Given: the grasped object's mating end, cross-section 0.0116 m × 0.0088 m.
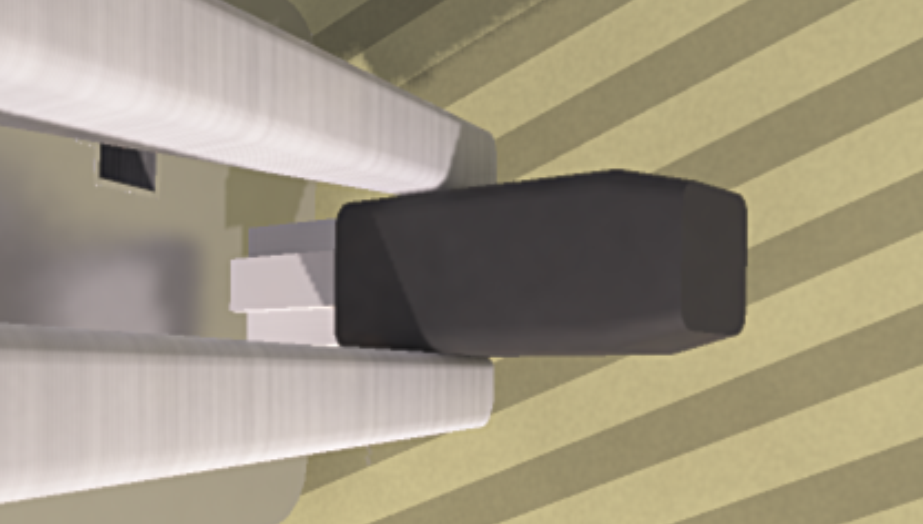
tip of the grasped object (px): [271, 289]
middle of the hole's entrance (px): [129, 119]
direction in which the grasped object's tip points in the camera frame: [-0.76, -0.03, 0.64]
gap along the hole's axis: 6 mm
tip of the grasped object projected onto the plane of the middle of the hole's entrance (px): [227, 291]
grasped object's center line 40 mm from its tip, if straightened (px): [643, 277]
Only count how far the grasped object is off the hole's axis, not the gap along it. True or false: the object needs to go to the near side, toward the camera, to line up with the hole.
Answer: True
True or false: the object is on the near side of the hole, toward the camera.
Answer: False
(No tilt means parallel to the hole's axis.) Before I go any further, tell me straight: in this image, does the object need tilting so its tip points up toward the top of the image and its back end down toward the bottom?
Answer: Yes
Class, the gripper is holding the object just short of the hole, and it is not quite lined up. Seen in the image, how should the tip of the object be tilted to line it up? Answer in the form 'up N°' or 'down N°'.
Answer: up 2°
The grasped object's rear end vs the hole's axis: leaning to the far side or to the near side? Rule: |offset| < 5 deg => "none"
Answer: near side
